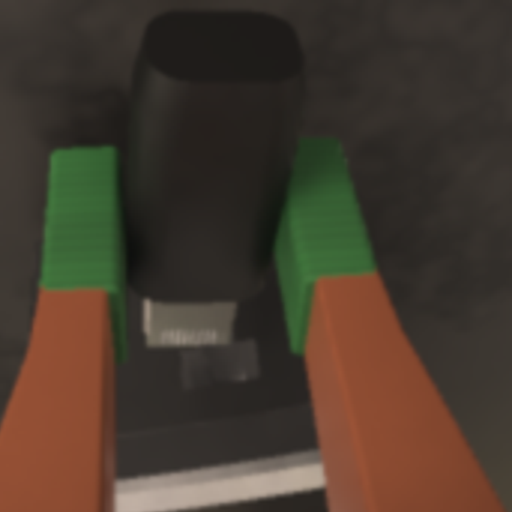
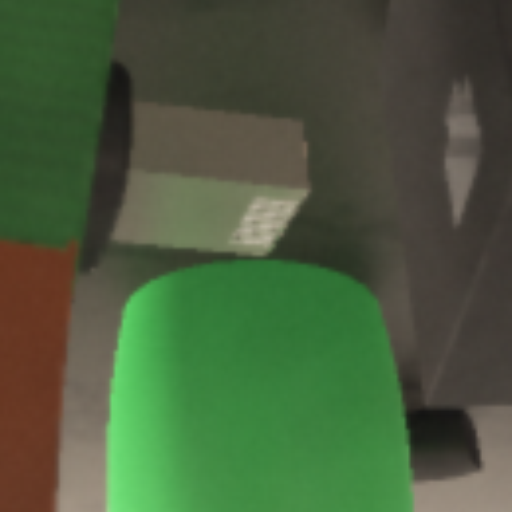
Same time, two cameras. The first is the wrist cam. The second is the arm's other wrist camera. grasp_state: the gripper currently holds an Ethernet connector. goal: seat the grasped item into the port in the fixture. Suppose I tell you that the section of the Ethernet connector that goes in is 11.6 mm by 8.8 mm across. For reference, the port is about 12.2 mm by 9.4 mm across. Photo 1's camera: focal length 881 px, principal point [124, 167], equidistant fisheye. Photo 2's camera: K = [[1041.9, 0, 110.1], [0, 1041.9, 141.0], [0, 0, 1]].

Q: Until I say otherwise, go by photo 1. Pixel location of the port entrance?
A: [219, 364]
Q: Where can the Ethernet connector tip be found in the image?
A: [185, 326]
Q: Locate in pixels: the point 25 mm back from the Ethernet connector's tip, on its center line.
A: [201, 213]
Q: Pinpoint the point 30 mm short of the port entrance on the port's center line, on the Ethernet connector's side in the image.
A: [177, 249]
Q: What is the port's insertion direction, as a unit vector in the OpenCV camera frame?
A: [0.26, 0.68, 0.69]
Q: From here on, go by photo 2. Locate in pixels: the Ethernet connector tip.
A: [285, 191]
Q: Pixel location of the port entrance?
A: [461, 154]
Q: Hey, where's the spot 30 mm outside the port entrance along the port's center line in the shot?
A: [99, 165]
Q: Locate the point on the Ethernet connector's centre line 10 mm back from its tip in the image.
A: [170, 178]
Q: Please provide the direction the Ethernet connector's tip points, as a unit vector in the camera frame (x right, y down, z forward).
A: [0.98, 0.11, 0.14]
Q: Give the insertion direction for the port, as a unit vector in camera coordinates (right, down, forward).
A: [0.99, -0.03, -0.11]
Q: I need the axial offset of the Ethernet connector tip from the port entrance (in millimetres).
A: 14 mm
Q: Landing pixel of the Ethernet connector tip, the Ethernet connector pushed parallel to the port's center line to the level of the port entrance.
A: [459, 186]
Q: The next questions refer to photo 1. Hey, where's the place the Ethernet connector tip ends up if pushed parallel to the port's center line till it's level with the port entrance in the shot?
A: [204, 375]
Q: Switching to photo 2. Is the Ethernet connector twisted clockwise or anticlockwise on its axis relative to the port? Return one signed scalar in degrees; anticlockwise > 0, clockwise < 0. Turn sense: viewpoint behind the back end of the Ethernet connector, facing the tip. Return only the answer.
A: 0
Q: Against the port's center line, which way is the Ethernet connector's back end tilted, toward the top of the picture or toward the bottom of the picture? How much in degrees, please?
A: up, 8°
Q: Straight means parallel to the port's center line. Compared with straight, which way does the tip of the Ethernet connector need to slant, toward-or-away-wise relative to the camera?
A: Toward the camera
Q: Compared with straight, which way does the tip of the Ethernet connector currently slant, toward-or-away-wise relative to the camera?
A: Away from the camera
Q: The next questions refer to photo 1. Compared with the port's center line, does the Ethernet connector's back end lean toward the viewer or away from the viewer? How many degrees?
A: toward, 5°
